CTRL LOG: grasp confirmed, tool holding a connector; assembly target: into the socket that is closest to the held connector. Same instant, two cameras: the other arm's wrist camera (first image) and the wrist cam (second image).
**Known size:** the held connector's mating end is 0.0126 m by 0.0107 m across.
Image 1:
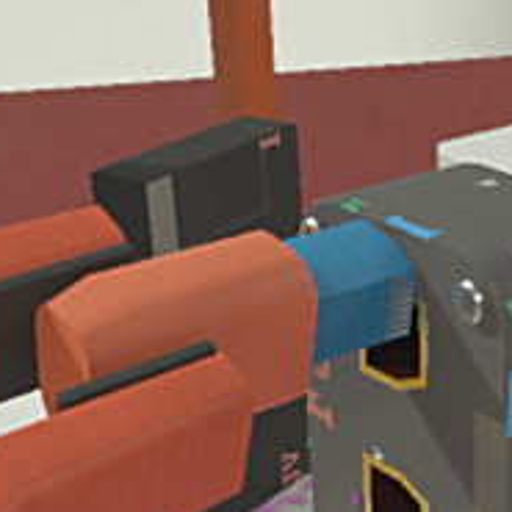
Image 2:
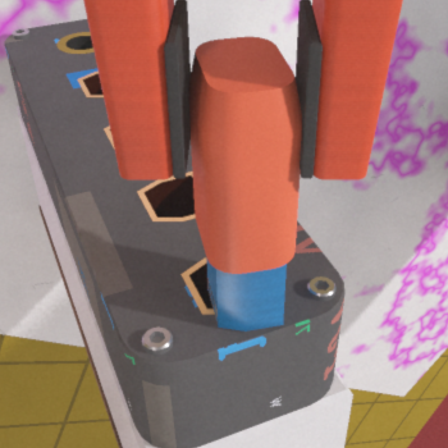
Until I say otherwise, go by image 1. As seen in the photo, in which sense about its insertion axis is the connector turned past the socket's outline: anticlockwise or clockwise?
clockwise
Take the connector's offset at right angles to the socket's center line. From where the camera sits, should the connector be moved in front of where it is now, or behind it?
behind
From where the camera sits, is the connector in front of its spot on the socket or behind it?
in front
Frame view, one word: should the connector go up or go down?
down
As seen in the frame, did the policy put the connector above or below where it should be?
Above
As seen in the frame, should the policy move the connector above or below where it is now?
Below
